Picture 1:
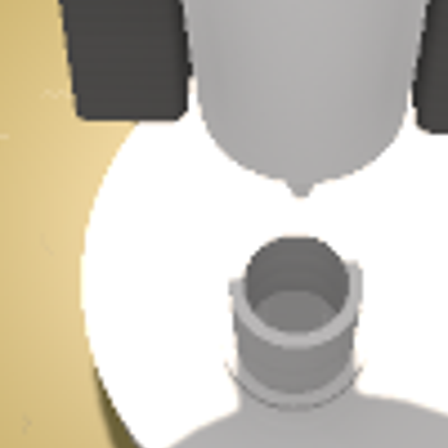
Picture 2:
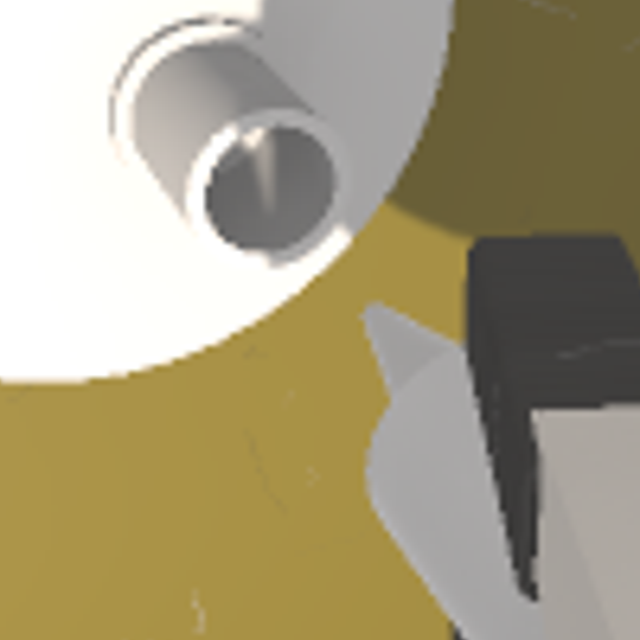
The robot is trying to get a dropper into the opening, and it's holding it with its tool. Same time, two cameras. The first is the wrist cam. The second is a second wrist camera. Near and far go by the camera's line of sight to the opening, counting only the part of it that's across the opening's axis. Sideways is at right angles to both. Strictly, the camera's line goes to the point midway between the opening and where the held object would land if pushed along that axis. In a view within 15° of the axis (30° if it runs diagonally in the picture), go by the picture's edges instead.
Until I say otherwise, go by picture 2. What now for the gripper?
It's lined up and straight, so guide it straight in.
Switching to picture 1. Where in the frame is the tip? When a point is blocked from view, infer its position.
(301, 190)
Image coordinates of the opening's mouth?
(296, 283)
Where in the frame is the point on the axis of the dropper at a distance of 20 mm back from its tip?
(302, 107)
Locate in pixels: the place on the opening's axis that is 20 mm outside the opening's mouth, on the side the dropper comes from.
(298, 226)
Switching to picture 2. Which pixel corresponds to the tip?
(374, 314)
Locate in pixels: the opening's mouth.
(270, 190)
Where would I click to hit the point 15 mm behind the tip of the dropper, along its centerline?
(442, 393)
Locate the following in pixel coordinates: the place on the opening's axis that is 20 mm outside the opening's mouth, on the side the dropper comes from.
(338, 270)
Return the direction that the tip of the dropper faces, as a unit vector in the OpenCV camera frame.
[-0.31, -0.27, 0.91]
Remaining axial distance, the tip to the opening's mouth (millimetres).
30 mm
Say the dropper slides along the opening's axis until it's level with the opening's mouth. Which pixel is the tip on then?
(268, 189)
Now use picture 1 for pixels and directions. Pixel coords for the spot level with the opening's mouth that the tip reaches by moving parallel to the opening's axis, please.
(297, 281)
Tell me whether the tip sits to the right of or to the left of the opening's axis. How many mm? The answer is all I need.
0 mm
